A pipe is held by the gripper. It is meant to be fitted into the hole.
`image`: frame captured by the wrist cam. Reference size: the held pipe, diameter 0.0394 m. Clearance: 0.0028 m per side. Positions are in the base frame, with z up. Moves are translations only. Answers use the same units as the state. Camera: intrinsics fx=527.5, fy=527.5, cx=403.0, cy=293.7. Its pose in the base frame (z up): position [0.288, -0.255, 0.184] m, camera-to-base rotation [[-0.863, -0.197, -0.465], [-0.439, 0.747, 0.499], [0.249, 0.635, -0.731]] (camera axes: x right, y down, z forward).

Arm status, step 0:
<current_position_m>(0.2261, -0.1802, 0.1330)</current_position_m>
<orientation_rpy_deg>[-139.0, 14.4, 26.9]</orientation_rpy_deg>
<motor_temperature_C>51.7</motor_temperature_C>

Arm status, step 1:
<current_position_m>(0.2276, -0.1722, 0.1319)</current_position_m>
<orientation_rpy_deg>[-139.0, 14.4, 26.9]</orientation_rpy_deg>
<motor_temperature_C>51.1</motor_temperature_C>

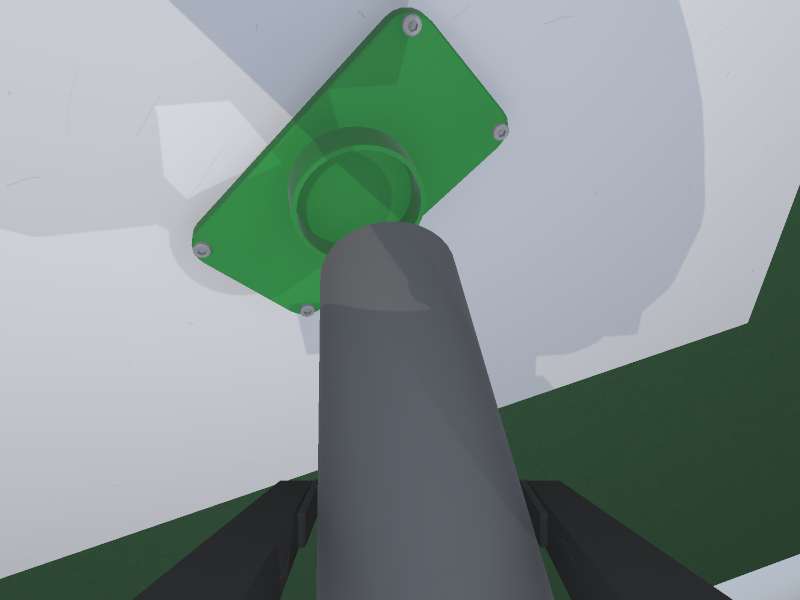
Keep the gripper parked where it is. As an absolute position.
(0.2276, -0.1722, 0.1319)
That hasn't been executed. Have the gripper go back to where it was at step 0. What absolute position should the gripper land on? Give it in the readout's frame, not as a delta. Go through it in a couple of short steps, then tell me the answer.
Now at (0.2276, -0.1722, 0.1319)
Move by (-0.0015, -0.0080, 0.0011)
x: 0.2276 - 0.0015 = 0.2261
y: -0.1722 - 0.0080 = -0.1802
z: 0.1319 + 0.0011 = 0.1330
Answer: (0.2261, -0.1802, 0.1330)
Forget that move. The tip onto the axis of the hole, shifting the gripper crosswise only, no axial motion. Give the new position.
(0.2259, -0.1690, 0.1319)
